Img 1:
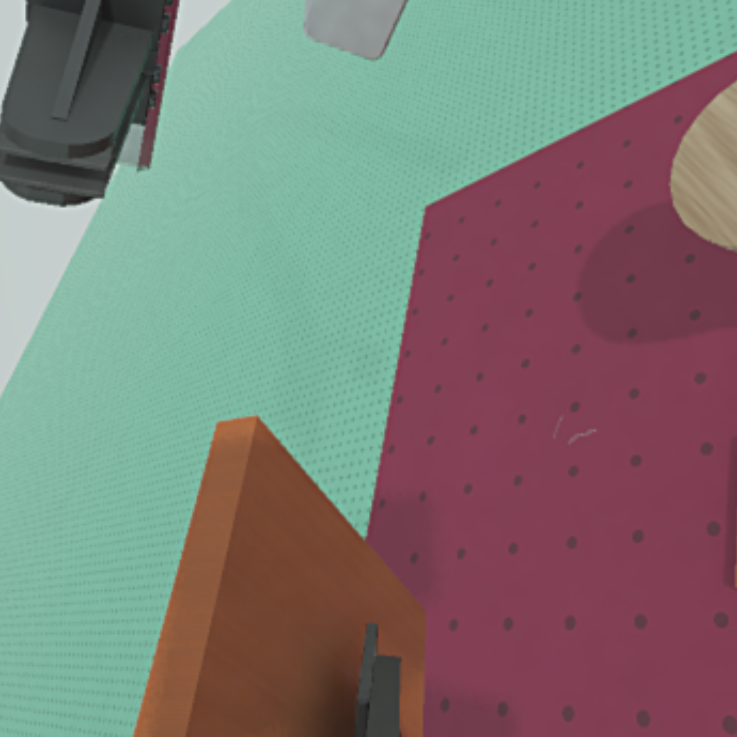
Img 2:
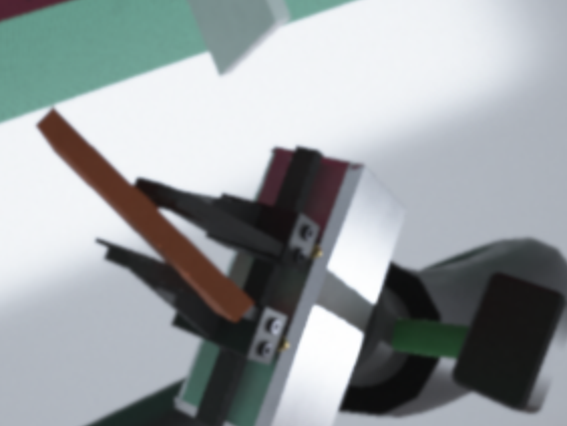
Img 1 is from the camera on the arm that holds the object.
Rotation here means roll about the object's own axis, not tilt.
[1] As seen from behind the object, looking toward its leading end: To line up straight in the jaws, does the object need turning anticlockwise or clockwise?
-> clockwise
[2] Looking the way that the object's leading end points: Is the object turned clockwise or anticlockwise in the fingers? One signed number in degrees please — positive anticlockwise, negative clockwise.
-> 23
